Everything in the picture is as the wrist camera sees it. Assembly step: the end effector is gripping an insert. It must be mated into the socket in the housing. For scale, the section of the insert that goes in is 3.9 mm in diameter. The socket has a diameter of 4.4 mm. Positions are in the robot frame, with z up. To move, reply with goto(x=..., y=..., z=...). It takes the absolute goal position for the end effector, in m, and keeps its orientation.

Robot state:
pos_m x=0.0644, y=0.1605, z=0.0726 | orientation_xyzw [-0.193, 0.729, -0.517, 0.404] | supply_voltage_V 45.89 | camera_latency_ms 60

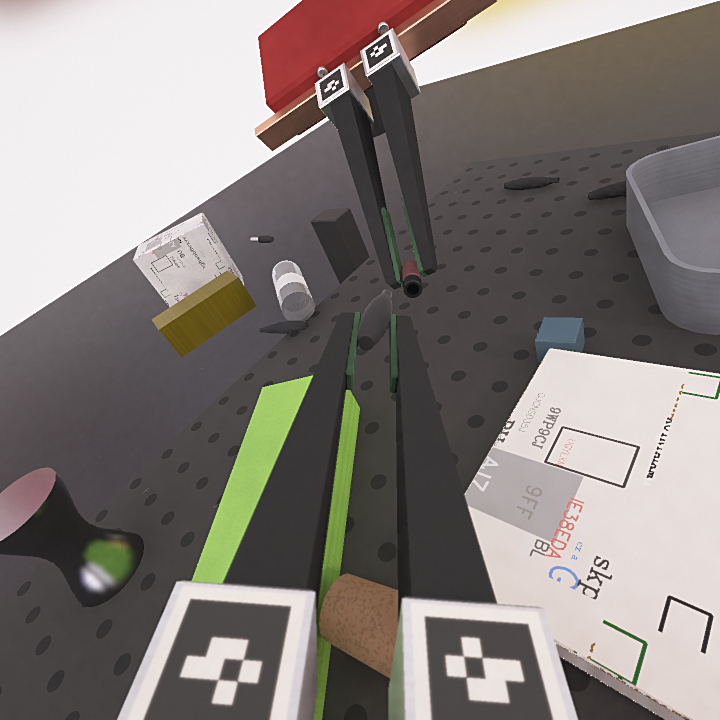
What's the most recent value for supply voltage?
45.89 V
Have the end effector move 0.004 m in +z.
goto(x=0.0644, y=0.1605, z=0.0766)
